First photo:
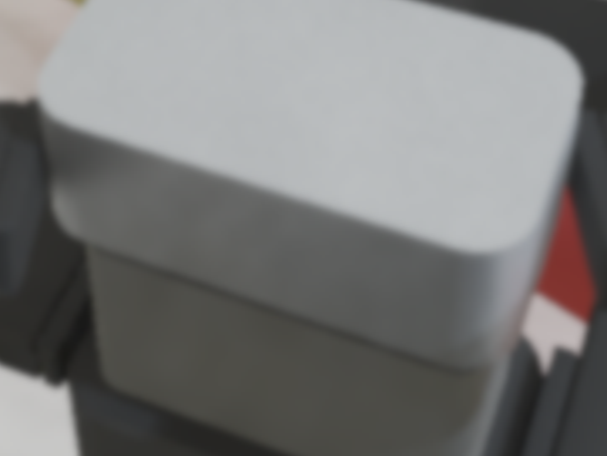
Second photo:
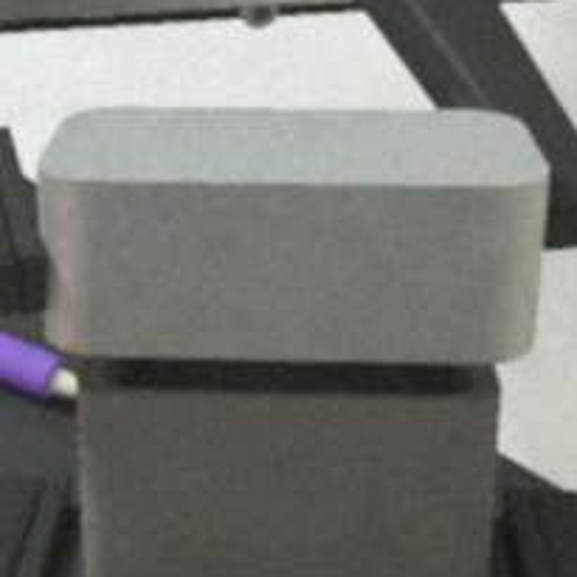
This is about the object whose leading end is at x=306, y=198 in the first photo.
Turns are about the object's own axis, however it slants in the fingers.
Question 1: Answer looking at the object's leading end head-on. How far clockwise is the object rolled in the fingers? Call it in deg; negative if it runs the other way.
-20
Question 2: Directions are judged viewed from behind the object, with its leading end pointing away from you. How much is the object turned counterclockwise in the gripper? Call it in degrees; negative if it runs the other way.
-20
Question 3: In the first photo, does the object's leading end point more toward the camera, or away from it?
away
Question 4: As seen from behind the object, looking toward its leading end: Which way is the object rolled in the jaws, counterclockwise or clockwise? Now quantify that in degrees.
20° clockwise
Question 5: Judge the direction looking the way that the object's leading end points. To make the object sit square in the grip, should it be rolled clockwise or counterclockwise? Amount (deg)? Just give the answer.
20° counterclockwise
